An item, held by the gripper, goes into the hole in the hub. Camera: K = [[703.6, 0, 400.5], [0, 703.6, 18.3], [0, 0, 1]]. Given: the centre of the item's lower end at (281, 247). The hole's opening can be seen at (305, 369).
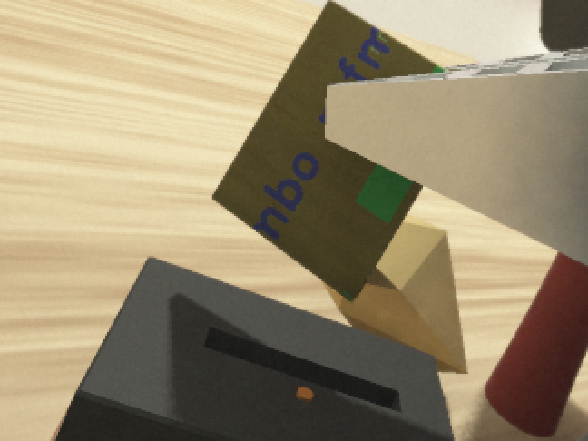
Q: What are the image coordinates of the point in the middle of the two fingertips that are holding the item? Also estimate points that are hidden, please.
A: (343, 106)
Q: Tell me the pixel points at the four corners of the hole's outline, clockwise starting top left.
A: (209, 326), (398, 391), (401, 413), (203, 346)
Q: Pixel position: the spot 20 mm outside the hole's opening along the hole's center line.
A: (368, 228)
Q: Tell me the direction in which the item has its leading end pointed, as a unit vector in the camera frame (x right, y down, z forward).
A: [-0.51, 0.86, 0.02]
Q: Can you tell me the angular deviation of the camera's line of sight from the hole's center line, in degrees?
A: 58 deg
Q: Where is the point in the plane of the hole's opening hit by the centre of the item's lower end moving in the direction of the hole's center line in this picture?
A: (253, 312)
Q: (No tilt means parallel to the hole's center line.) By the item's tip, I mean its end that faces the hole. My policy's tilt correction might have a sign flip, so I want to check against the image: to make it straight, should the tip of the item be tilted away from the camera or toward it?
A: The tip should be tilted away from the camera.
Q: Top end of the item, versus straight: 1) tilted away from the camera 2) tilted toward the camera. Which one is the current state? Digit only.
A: 1
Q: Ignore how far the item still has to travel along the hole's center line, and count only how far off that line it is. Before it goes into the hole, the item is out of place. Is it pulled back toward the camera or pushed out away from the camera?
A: Pushed out
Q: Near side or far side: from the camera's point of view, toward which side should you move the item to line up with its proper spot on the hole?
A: Near side
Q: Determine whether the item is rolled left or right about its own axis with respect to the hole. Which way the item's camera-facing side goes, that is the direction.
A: left
